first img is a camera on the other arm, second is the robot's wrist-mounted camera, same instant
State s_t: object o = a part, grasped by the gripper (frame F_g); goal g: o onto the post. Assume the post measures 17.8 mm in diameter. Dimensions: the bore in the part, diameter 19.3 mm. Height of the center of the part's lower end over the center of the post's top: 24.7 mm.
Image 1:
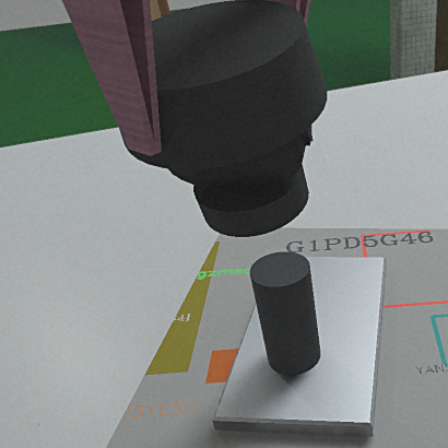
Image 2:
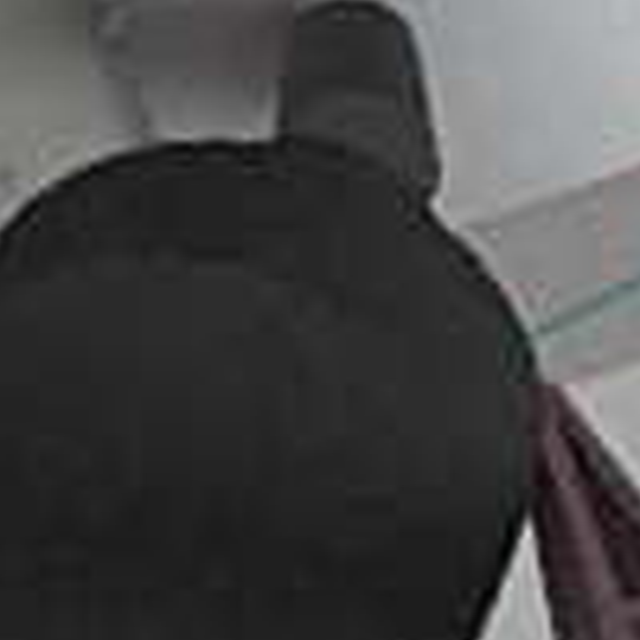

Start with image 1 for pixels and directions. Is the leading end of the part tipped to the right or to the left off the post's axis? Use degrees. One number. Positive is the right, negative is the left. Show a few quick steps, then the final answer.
Leading end at [256, 202]
30 mm back along its center line: [220, 93]
If it were straight, that would be at [235, 84]
The difference has a component of 15.6 px to the left
At about 4.55 px/mm, that's 15.6 / 4.55 = 3.4 mm
Its rear end leans asin(3.4 / 30) = 7° that way, so its leading end points to the right
Answer: 7

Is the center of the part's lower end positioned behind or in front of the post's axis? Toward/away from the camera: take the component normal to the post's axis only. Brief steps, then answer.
Image 1: leading end at [256, 202], post at [279, 268]
Image 2: leading end at [303, 276], post at [356, 171]
Let g be the gap along the axis, d the offset away from image 1's camera, and s the offset to the right in image 1
s ≈ -3.1 mm
In image 1 it looks 17.9 mm out along the axis: 0.82 g + 0.57 d + 0.01 s = 17.9
In image 2 it looks -5.2 mm across the axis (right is positive): 0.82 d + 0.57 s = -5.2
Solving: g = 24.8 mm, d = -4.2 mm
Answer: In front

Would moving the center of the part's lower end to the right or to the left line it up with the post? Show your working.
Leading end at [256, 202], post at [279, 268]
Gap along the axis ≈ 24.7 mm
Pushed straight on, it lands at [270, 278]
Its miss has a component of 10.9 px to the left
Scale that way ≈ 3.46 px/mm
Offset = 10.9 / 3.46 = 3.2 mm
Answer: Right

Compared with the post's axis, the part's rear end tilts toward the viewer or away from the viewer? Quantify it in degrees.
7° toward

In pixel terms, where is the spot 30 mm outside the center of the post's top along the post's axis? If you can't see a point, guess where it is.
[264, 175]

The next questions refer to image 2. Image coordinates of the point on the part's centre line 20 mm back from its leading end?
[256, 382]

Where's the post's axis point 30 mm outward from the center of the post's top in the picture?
[362, 302]

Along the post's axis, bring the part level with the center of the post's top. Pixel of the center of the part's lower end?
[307, 172]
